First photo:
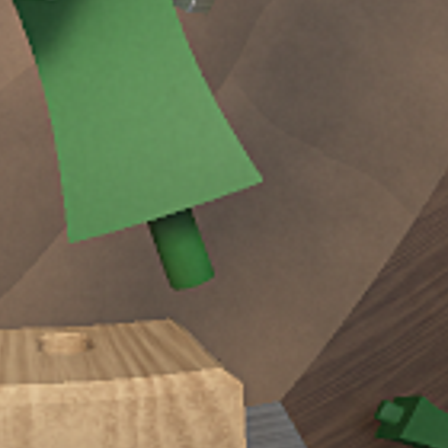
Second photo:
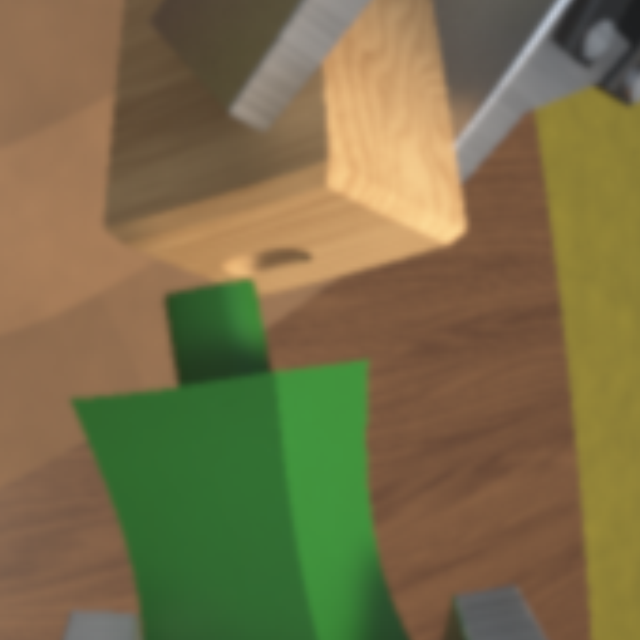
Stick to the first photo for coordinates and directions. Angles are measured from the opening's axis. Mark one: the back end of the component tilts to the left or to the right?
left

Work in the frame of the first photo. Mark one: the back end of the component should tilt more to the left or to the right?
right

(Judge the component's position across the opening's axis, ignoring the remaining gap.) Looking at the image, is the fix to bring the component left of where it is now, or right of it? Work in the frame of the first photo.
The fix is to bring it left.

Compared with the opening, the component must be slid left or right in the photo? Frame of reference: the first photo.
Left

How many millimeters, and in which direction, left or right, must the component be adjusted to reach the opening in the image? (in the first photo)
13 mm, left

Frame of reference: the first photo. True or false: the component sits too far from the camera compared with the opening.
False

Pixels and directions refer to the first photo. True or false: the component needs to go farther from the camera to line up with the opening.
True

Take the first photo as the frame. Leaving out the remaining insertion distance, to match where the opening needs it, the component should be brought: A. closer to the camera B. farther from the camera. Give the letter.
B

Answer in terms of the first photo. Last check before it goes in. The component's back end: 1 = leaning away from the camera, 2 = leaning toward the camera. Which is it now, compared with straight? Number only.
2

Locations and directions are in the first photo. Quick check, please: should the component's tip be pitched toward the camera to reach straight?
Yes

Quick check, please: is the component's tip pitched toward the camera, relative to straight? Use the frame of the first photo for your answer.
No
